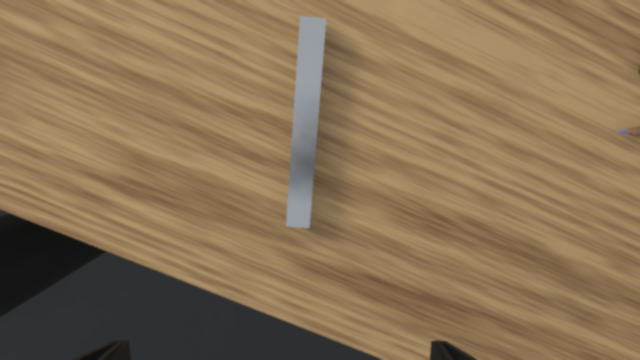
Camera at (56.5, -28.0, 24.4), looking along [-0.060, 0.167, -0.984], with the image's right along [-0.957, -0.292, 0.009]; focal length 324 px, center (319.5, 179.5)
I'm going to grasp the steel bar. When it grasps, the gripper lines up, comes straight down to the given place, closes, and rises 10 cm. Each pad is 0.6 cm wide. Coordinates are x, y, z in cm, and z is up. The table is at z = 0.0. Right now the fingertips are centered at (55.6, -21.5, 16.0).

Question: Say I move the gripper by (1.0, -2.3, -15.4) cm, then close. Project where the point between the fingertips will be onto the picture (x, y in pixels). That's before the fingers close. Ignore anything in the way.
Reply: (299, 176)

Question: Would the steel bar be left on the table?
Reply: No

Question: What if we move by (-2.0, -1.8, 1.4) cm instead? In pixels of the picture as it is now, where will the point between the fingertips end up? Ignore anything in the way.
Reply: (374, 348)

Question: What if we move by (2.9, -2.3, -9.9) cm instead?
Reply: (262, 182)

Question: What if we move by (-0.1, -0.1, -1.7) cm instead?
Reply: (289, 312)
